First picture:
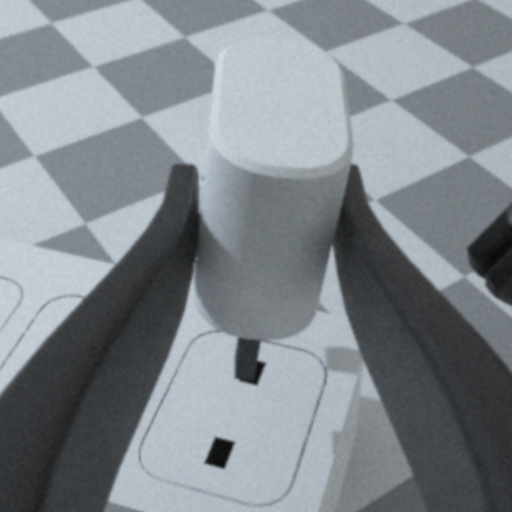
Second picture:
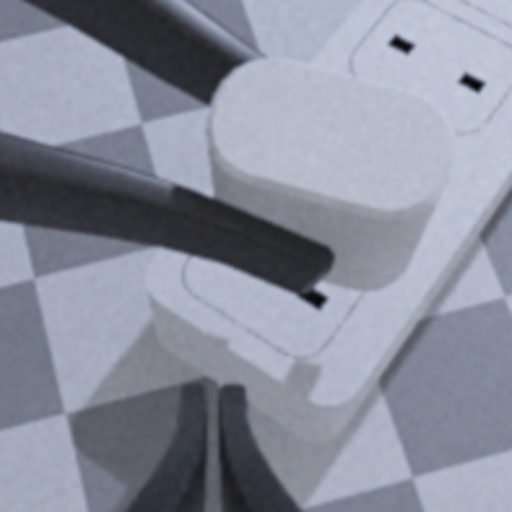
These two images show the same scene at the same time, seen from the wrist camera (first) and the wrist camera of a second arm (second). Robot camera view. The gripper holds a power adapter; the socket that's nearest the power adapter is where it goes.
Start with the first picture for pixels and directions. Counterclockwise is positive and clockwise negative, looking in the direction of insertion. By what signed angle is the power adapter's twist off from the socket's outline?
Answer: +17.3°
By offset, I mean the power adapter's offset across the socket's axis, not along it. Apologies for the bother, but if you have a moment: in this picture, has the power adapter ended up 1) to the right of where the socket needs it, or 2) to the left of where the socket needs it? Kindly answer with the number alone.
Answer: 1
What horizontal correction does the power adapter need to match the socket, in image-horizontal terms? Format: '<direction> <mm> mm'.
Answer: left 2 mm
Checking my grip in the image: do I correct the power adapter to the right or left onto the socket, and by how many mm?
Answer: Left, 2 mm
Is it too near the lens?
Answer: No
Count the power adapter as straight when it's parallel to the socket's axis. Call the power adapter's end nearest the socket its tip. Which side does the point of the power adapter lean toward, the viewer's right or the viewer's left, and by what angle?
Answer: The viewer's left, 7.1°
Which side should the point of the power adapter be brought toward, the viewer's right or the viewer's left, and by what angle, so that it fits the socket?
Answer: The viewer's right, 7.1°
